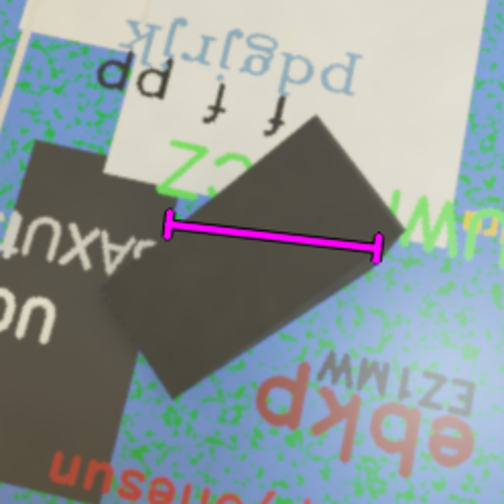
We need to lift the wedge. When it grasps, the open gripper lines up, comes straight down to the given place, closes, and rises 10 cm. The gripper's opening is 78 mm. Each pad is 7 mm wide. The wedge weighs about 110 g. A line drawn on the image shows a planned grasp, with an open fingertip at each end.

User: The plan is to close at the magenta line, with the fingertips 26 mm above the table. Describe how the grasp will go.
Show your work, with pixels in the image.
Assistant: Open fingertips: [168, 224] and [377, 248]
Way in: a finger hits the wedge at [394, 223].
Answer: A finger hits the wedge on the way in.
